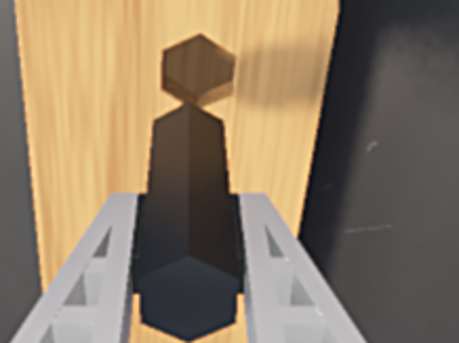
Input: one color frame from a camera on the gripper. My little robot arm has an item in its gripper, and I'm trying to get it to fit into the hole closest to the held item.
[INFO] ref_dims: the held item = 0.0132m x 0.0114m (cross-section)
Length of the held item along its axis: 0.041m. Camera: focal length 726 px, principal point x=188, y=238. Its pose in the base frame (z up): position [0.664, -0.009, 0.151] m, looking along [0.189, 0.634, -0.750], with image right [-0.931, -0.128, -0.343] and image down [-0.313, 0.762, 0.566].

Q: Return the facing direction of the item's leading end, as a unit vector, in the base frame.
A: [0.33, 0.09, -0.94]

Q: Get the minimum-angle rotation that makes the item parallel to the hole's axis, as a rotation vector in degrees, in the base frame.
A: [-4, 4, -1]

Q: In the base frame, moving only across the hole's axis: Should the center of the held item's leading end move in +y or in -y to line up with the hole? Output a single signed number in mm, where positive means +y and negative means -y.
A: -1.9

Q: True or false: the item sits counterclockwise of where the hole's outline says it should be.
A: True.

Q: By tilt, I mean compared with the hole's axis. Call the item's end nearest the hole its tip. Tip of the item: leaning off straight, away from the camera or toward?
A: Away

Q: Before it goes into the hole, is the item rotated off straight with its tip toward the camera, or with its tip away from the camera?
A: It's rotated with its tip away from the camera.

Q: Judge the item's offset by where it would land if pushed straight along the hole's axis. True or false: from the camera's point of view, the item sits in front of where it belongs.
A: False

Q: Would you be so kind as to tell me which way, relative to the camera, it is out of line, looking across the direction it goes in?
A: Away from the camera

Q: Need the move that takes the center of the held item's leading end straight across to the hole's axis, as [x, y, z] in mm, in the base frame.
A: [0.1, -1.9, 0.0]

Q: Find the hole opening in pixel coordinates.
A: x=198, y=73

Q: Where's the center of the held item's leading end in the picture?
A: x=188, y=138

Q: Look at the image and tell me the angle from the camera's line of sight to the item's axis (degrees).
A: 27 degrees

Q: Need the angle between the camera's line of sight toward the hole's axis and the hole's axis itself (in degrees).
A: 25 degrees

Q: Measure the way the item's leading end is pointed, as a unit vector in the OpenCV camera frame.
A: [0.00, -0.57, 0.82]

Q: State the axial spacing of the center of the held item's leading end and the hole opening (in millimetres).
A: 20.2 mm

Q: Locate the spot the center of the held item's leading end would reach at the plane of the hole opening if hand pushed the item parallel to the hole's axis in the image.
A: x=197, y=83

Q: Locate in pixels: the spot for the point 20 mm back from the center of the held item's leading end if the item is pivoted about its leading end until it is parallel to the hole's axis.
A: x=176, y=210
